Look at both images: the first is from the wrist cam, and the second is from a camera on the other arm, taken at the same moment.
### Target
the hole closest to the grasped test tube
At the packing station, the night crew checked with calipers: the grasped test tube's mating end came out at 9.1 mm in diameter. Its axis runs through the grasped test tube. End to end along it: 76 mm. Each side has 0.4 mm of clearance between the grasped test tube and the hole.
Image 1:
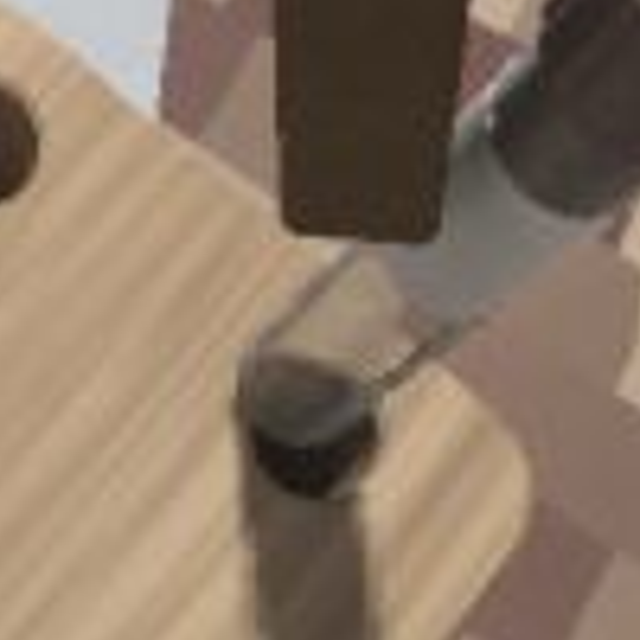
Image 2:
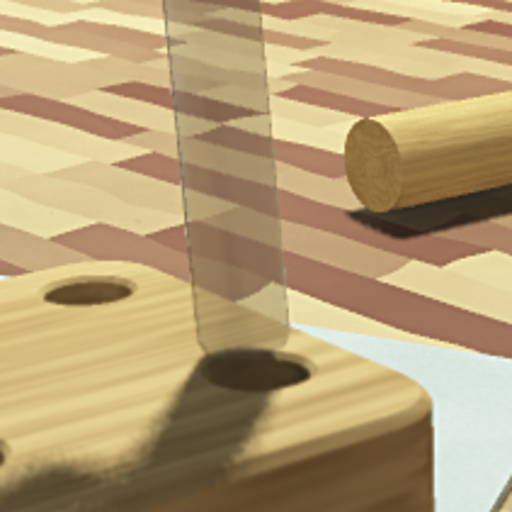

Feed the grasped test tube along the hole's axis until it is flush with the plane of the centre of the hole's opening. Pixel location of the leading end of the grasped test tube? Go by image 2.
(245, 358)
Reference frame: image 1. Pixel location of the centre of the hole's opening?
(318, 432)
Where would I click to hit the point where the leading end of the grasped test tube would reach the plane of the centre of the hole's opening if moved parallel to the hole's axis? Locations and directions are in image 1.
(288, 393)
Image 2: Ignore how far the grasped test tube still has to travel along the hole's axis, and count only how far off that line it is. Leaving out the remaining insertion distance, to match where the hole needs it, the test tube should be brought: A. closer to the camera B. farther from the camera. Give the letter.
A
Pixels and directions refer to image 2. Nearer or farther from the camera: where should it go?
nearer
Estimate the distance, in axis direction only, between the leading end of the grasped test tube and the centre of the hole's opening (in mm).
1 mm
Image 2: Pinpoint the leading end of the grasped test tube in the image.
(244, 344)
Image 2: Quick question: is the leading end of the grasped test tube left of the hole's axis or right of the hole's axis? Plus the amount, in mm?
left, 1 mm
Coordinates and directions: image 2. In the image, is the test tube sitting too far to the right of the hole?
No
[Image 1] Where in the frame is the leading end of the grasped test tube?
(294, 388)
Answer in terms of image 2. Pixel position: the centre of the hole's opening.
(259, 370)
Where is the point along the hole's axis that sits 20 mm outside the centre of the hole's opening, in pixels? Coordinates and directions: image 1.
(412, 362)
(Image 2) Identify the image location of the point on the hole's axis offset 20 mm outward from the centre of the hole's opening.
(251, 166)
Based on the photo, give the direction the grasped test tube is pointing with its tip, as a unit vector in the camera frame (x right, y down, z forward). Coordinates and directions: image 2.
[0.10, 0.97, 0.20]
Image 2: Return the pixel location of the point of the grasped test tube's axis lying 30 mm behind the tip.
(215, 41)
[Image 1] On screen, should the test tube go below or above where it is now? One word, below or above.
below
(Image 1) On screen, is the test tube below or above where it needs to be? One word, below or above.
above
